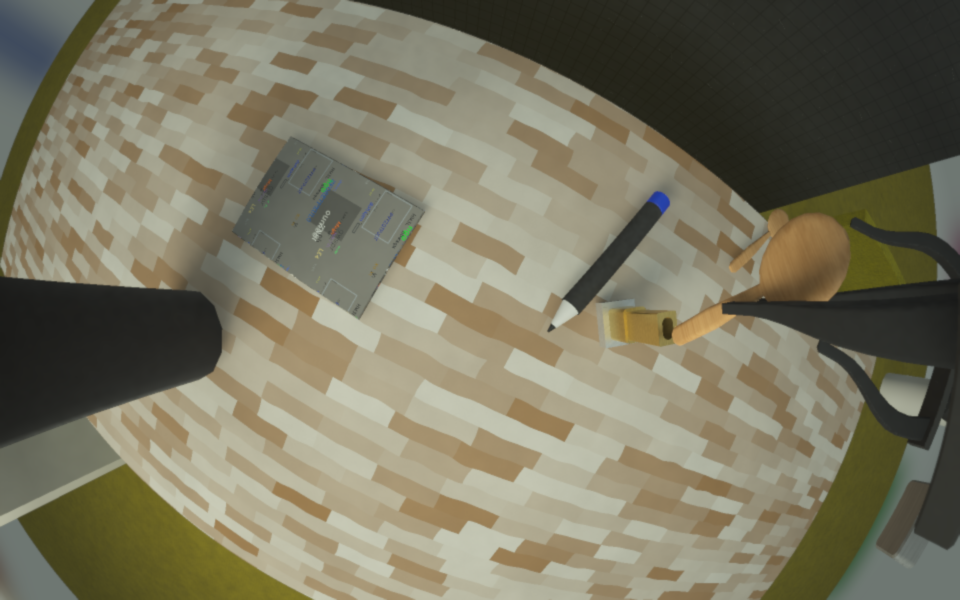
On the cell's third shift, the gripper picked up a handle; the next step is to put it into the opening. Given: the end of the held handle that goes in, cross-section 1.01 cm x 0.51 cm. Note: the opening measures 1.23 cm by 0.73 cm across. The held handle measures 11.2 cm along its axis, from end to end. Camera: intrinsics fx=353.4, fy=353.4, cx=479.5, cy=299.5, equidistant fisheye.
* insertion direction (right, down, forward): [-0.07, 0.01, 1.00]
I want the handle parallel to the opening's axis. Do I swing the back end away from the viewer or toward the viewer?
away
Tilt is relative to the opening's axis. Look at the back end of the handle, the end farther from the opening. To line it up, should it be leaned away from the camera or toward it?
Away
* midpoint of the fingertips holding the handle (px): (734, 305)
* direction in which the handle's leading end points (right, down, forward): [0.04, 0.32, 0.95]
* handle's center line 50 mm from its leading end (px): (730, 307)
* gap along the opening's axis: 8 mm
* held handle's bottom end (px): (675, 337)
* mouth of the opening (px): (667, 328)
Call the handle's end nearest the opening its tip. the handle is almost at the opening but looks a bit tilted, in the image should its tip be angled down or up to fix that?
its tip should be angled up.
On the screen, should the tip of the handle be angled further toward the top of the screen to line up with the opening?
Yes
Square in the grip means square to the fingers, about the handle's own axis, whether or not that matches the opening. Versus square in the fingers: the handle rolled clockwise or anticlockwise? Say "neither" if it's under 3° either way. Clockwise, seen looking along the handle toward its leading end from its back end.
neither
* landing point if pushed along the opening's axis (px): (666, 336)
